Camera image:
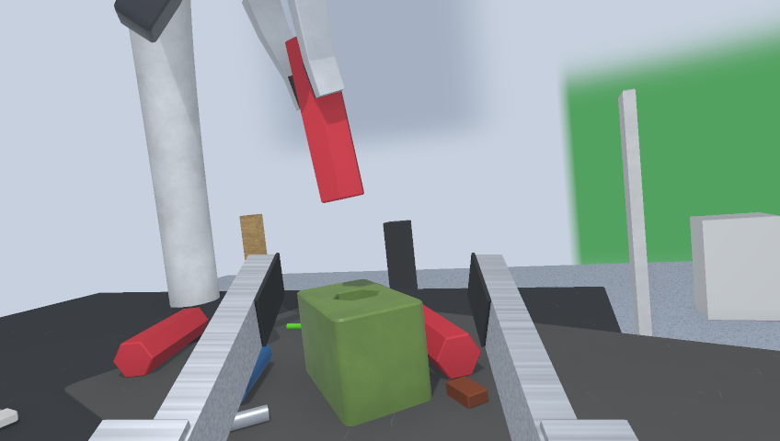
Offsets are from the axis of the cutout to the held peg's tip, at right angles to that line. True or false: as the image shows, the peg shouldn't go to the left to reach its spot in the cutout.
True
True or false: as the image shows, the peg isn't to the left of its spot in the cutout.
False
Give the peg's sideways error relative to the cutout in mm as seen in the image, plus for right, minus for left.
-1.8 mm
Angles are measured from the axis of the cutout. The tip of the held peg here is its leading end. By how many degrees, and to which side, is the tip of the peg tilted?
6° to the right
